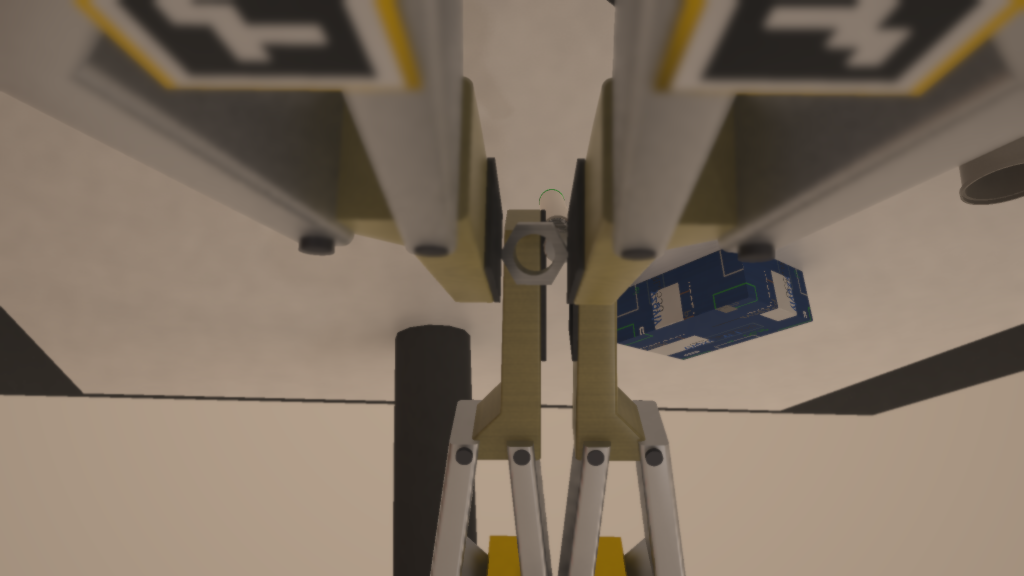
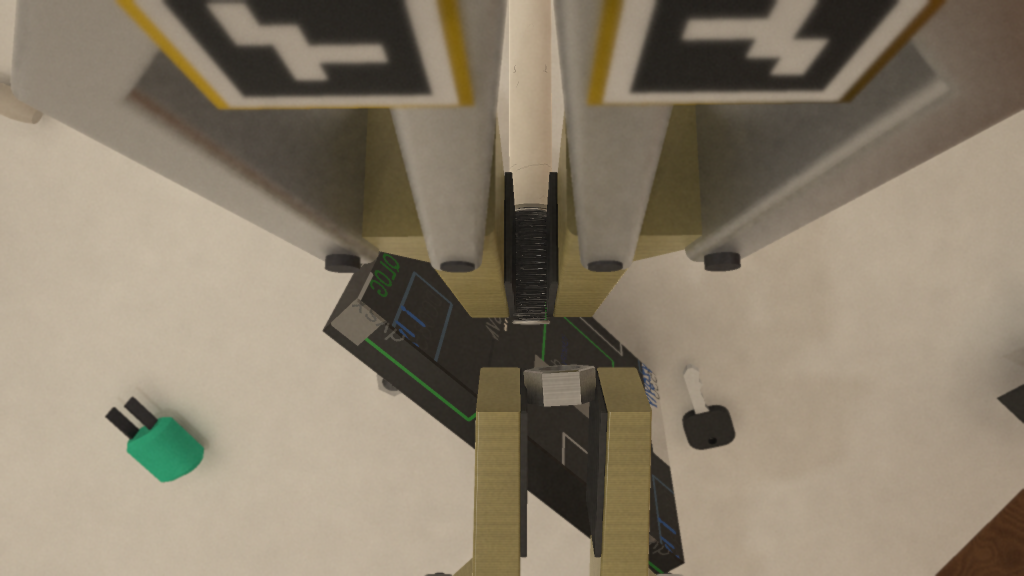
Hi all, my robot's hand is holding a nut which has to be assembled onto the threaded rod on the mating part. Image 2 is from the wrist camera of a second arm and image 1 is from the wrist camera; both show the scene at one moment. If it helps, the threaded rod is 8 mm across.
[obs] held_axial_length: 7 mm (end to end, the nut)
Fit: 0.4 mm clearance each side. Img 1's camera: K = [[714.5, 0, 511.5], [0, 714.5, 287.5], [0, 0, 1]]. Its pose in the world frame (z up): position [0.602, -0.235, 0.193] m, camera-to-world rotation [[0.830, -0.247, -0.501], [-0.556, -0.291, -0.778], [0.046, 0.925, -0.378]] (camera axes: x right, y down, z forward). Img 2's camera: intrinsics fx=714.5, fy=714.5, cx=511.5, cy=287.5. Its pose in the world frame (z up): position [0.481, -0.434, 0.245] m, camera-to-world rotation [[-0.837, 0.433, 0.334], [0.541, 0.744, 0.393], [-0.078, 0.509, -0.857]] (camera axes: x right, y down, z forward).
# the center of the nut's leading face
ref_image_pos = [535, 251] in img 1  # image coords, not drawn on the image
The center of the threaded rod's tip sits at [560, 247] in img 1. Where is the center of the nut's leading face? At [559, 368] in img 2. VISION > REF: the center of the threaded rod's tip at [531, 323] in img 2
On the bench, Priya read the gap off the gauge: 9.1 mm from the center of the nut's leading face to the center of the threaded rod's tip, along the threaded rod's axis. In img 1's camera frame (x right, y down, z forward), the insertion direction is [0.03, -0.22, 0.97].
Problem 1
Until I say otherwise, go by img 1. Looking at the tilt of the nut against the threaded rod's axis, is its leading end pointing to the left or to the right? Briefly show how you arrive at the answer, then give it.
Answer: Leading end at [535, 251]
10 mm back along its center line: [533, 256]
If it were straight, that would be at [535, 259]
The difference has a component of 2.8 px to the left
At about 4.84 px/mm, that's 2.8 / 4.84 = 0.6 mm
Its tail end leans asin(0.6 / 10) = 3° that way, so its leading end points to the right
Final answer: Right
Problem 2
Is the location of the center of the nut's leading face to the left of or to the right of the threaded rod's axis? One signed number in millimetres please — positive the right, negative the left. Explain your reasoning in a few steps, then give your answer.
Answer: Leading end at [535, 251], threaded rod at [560, 247]
Gap along the axis ≈ 9.1 mm
Pushed straight on, it lands at [535, 244]
Its miss has a component of 24.7 px to the left
Scale that way ≈ 4.3 px/mm
Offset = 24.7 / 4.3 = 5.7 mm
Final answer: -5.7
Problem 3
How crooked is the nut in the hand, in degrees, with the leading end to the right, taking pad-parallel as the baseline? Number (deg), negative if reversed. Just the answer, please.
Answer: 3
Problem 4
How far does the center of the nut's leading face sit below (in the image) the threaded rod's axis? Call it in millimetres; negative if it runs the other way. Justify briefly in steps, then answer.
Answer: Leading end at [535, 251], threaded rod at [560, 247]
Gap along the axis ≈ 9.1 mm
Pushed straight on, it lands at [535, 244]
Its miss has a component of 3.3 px toward the top of the picture
Scale that way ≈ 4.24 px/mm
Offset = 3.3 / 4.24 = 0.8 mm
Final answer: -0.8
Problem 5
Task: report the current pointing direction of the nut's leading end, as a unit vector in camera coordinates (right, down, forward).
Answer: [0.09, -0.17, 0.98]
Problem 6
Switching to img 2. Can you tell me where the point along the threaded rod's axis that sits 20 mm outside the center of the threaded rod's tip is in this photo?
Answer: [531, 421]
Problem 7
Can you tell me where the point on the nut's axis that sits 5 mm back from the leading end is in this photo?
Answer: [560, 392]
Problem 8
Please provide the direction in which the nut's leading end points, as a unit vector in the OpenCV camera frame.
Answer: [-0.06, -1.00, 0.02]
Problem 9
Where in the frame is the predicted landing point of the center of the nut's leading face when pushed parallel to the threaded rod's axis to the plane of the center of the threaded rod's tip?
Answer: [558, 323]
